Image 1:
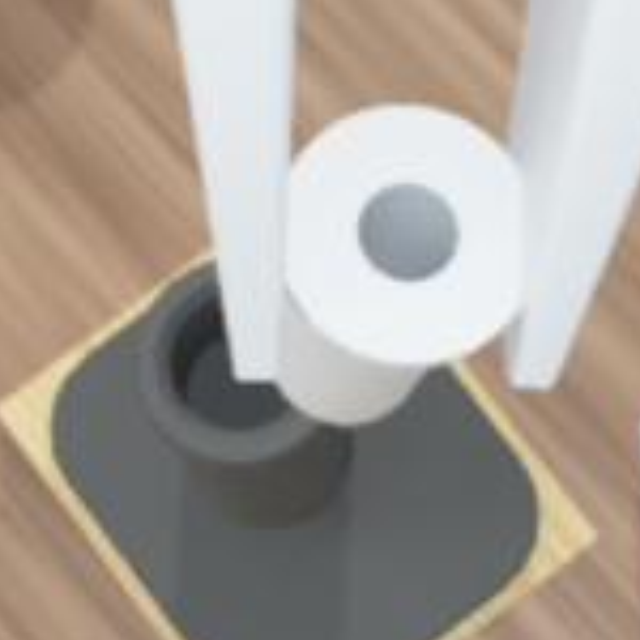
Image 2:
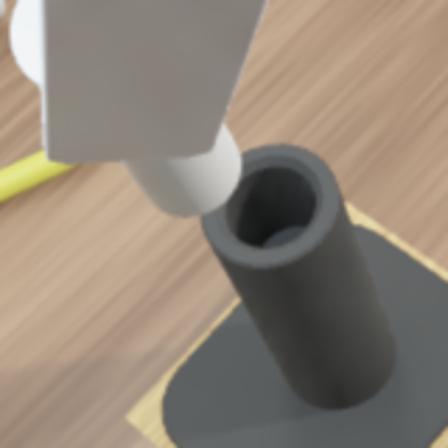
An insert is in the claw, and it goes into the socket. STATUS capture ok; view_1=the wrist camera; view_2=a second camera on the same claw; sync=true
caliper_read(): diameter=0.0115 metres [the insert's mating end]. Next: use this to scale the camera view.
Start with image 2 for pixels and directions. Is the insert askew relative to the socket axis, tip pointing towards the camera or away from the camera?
away
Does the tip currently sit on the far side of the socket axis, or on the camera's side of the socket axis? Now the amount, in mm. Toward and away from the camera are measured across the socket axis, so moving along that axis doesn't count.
camera's side, 8.5 mm
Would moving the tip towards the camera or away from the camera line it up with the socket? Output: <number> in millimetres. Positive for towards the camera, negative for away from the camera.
-8.5
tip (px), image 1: (345, 347)
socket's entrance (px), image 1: (238, 359)
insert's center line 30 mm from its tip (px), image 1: (399, 248)
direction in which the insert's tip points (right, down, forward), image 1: [-0.06, 0.16, 0.99]
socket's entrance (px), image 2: (268, 202)
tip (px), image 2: (190, 169)
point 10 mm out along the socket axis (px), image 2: (249, 162)
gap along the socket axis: 26.1 mm
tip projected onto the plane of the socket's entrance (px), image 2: (248, 276)
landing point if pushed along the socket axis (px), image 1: (351, 407)
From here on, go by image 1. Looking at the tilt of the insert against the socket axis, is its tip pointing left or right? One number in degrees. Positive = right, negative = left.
-7.3
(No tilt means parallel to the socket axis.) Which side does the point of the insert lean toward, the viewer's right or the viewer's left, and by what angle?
The viewer's left, 7.3°
